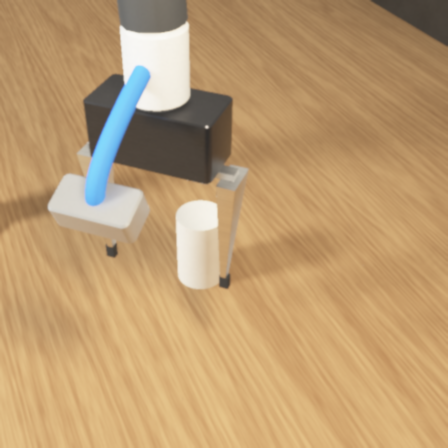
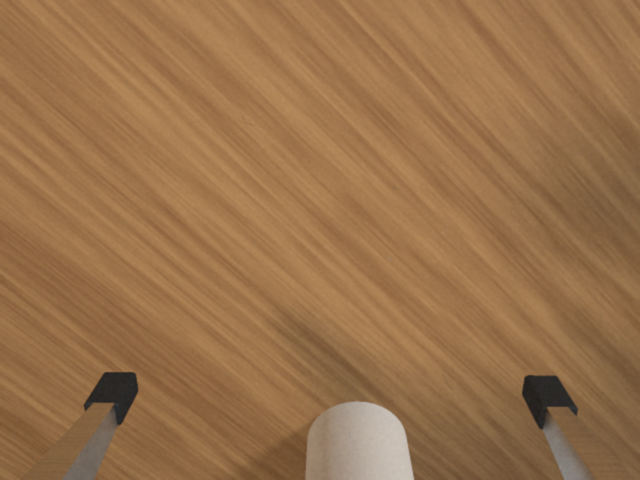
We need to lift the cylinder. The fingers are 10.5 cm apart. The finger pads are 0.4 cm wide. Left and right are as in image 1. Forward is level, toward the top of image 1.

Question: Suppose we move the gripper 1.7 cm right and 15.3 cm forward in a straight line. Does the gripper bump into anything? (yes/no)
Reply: no
